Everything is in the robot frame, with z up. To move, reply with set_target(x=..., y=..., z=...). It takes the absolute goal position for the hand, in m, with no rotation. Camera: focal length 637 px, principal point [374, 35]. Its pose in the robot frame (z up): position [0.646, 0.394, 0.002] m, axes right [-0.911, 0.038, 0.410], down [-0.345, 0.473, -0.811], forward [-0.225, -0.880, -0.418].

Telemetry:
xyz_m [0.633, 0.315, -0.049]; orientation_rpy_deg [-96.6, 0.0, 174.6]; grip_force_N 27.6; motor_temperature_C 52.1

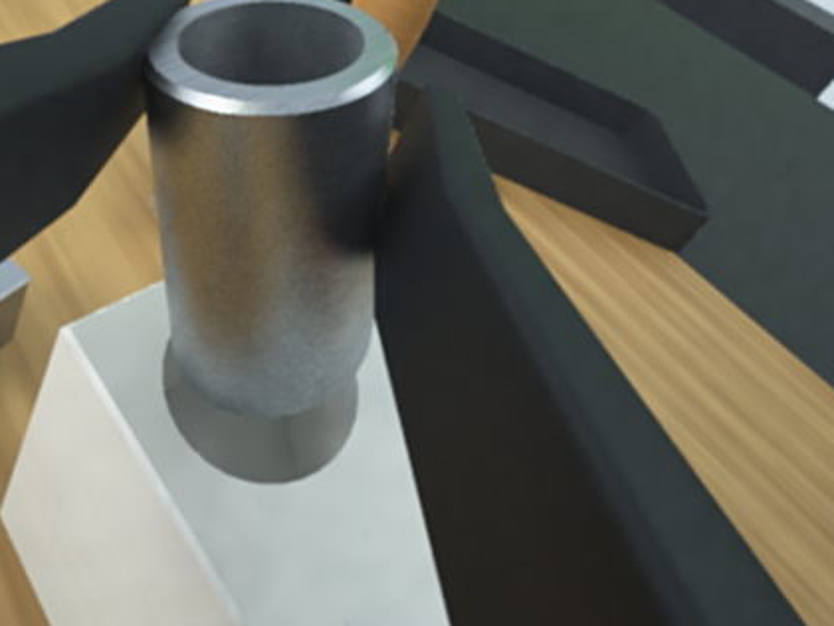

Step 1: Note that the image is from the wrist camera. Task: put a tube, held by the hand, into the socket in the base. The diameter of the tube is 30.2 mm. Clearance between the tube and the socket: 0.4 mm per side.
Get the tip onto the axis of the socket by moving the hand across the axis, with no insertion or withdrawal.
set_target(x=0.632, y=0.319, z=-0.049)

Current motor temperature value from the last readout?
52.1 C

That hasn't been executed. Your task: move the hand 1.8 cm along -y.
set_target(x=0.633, y=0.297, z=-0.049)
